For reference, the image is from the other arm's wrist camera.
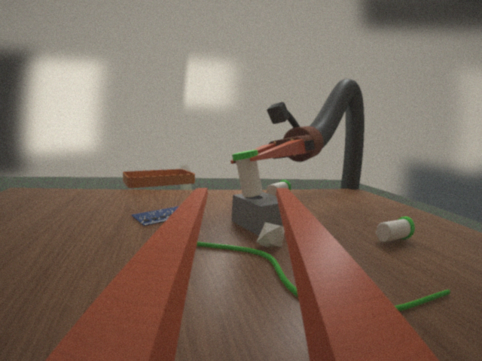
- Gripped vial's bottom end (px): (252, 194)
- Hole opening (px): (253, 196)
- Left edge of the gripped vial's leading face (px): (243, 196)
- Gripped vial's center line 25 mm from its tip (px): (249, 177)
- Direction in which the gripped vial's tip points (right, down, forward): [0.19, 0.97, 0.16]
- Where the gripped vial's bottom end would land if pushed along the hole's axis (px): (252, 199)
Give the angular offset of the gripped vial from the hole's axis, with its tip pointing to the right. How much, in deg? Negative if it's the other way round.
15
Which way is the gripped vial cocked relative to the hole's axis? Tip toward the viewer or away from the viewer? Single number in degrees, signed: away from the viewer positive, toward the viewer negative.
0
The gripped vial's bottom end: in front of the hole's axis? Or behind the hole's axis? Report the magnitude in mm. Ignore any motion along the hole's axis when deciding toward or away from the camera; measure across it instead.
Can't tell exactly from this view: somewhere between 27.0 mm in front and 2.0 mm in front. A closer look or another angle would help.
